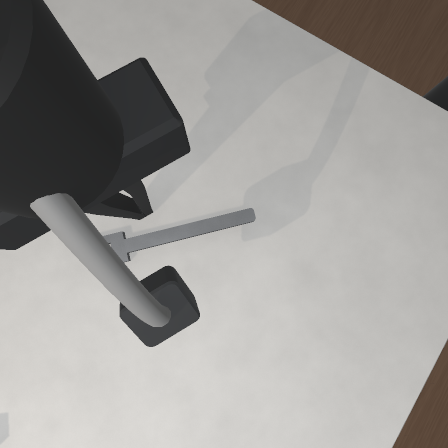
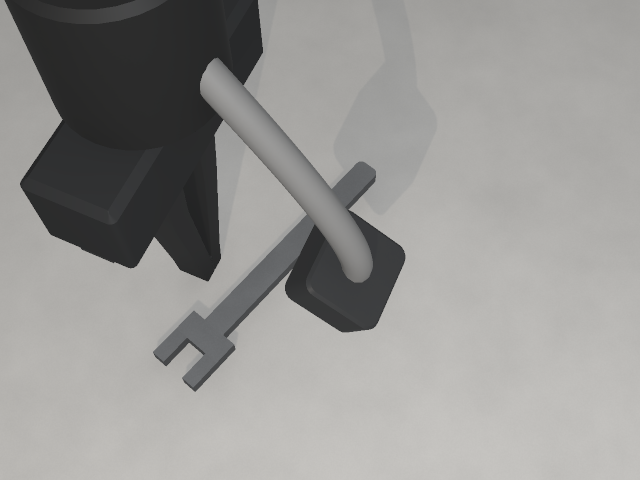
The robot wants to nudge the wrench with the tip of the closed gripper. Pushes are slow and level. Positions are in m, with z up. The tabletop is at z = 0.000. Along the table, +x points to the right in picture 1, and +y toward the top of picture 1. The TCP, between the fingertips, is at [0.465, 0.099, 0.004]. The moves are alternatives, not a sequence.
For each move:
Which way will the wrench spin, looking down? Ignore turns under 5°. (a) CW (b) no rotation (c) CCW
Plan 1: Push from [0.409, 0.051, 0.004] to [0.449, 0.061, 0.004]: b
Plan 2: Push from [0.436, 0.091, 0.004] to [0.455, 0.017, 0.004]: c
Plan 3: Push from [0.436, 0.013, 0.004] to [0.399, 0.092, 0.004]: a
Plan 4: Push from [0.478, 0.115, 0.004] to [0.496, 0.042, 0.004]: c
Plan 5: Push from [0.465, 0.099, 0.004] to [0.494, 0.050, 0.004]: c
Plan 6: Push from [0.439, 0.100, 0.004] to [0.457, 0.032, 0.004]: c
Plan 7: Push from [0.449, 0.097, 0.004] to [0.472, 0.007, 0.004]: c
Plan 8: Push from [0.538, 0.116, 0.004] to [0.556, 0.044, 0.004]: a
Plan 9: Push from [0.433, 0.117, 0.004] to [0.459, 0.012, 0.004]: c
